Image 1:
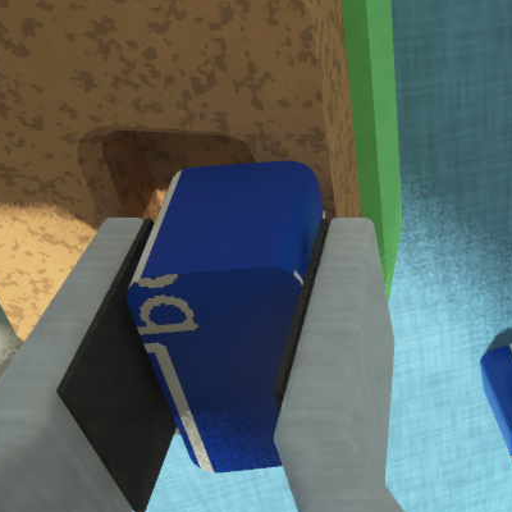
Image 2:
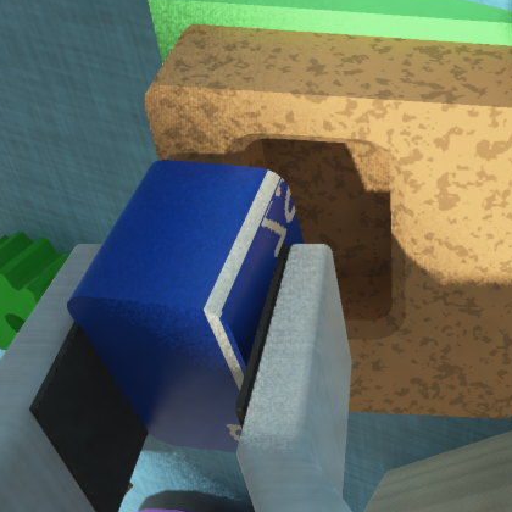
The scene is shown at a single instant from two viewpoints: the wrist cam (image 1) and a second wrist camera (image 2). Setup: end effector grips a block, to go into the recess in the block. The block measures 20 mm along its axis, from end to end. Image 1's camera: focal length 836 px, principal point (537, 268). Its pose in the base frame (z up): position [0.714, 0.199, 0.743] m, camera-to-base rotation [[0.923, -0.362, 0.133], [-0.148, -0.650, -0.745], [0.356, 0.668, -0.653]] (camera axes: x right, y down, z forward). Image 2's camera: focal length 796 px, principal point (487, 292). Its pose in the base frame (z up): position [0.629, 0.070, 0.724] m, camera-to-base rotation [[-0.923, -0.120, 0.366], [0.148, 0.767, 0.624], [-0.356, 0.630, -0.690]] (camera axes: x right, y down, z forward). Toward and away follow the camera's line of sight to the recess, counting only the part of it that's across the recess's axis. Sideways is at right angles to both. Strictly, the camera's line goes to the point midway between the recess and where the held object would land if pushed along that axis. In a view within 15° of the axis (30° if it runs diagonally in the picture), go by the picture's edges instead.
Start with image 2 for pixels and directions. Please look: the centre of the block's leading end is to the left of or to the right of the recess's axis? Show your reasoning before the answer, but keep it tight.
Leading end at (243, 252), recess at (321, 248)
Gap along the axis ≈ 2.6 mm
Pushed straight in, it lands at (248, 239)
Its miss has a component of 72.9 px to the left
Scale that way ≈ 7.9 px/mm
Offset = 72.9 / 7.9 = 9.2 mm
So: Left
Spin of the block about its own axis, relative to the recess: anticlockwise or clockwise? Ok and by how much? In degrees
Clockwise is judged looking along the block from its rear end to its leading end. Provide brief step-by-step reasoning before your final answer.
Across its leading end, its midline runs from (180, 246) to (308, 258)
Matched to the recess, that would run from (179, 243) to (308, 262)
So it's rolled about 4° anticlockwise
So: Anticlockwise, 4°
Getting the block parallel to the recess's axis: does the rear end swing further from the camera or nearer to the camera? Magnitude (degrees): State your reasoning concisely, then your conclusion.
If it were straight, the block would be seen about 44° from end-on
It's seen about 53° from end-on
Its rear end leans 53 - 44 = 9° further from the camera, so its leading end points nearer to the camera
So: Nearer, 9°
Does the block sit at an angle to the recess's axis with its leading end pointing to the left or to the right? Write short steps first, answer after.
Leading end at (243, 252)
20 mm back along its center line: (185, 382)
If it were straight, that would be at (203, 372)
The difference has a component of 15.9 px to the left
At about 9.49 px/mm, that's 15.9 / 9.49 = 1.7 mm
Its rear end leans asin(1.7 / 20) = 5° that way, so its leading end points to the right
So: Right
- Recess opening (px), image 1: (195, 241)
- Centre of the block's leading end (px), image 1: (265, 264)
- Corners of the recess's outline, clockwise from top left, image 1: (87, 138), (246, 147), (283, 325), (152, 319)
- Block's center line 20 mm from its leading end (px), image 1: (243, 376)
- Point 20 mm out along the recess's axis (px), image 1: (142, 363)
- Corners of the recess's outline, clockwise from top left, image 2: (234, 145), (388, 155), (391, 331), (265, 325)
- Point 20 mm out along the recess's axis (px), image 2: (294, 364)
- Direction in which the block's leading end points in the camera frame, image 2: [0.13, -0.76, 0.64]
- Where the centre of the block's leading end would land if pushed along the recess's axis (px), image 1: (270, 250)
